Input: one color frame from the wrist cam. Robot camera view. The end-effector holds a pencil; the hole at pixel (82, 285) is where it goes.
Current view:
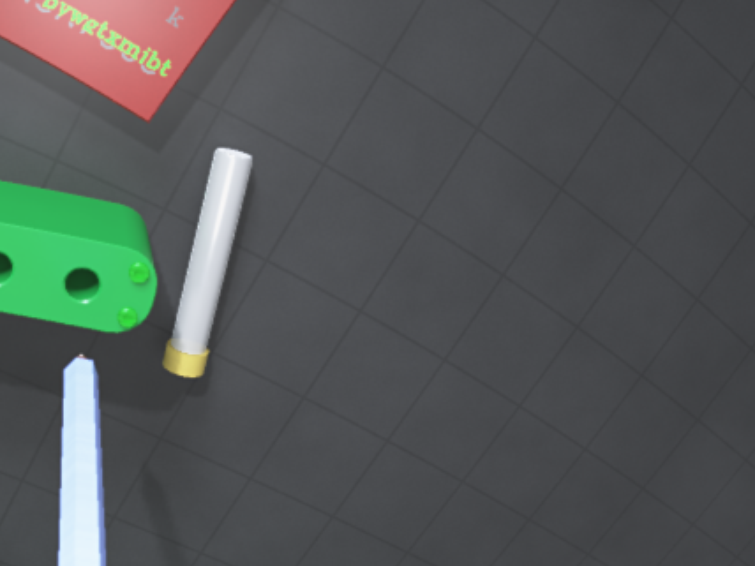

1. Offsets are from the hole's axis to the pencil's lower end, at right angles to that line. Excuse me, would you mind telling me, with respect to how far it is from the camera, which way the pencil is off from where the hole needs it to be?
Too far from the camera
